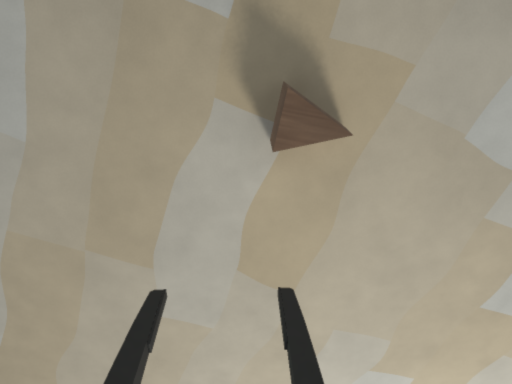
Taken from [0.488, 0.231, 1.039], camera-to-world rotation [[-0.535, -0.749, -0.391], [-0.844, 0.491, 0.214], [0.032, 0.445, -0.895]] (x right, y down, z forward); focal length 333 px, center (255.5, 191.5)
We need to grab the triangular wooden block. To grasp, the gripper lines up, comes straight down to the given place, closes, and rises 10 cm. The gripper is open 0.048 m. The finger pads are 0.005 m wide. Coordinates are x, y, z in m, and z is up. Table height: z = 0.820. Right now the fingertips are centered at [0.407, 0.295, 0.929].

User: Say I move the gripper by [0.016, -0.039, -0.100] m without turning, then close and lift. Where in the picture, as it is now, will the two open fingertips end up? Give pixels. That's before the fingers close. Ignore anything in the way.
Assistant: [229, 143] and [301, 143]

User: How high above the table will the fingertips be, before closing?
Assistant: 0.008 m

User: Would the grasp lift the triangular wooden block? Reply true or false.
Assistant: false

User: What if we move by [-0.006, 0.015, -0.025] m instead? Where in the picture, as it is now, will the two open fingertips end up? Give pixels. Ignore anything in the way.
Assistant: [161, 277] and [254, 276]

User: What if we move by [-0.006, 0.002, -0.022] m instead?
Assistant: [180, 269] and [275, 268]

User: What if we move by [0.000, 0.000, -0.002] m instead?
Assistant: [167, 289] and [277, 288]

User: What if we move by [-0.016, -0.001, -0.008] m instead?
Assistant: [193, 301] and [295, 299]

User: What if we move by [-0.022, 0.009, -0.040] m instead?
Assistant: [194, 272] and [278, 271]

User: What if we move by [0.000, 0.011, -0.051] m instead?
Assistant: [170, 237] and [253, 236]

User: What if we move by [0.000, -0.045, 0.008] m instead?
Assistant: [256, 256] and [380, 255]
